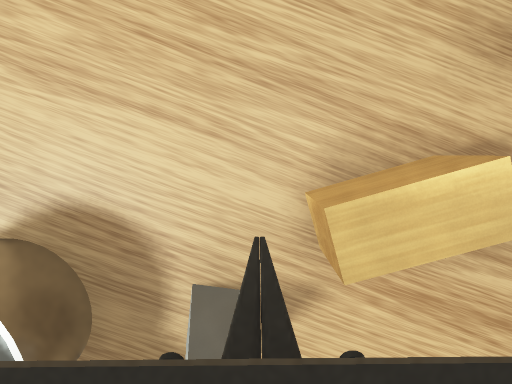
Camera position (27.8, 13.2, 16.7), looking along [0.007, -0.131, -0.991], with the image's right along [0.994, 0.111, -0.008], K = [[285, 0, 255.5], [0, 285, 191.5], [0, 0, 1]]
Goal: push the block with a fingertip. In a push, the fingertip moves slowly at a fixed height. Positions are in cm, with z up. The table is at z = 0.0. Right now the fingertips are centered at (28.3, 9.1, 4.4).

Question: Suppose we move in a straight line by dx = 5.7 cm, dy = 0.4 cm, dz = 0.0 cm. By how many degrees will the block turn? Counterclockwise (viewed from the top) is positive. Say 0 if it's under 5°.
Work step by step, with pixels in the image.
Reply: The push goes from (259, 247) to (386, 253).
In the image, it goes mostly right.
The center of mass is at (396, 210). Projected to the push's height, it's at (416, 219).
The push's line passes below the center of mass.
Pushing right, below the center of mass, turns it counterclockwise.
Answer: 12

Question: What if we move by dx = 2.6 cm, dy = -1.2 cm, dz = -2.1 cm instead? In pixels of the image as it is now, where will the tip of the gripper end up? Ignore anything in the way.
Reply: (305, 261)

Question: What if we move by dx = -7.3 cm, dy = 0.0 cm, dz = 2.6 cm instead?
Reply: (56, 248)

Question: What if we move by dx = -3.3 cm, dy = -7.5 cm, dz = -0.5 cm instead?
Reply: (176, 381)

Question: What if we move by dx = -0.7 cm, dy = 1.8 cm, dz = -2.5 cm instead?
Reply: (250, 198)

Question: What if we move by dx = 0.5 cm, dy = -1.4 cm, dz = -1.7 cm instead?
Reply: (265, 264)

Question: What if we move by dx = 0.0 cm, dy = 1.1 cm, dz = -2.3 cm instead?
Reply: (261, 213)
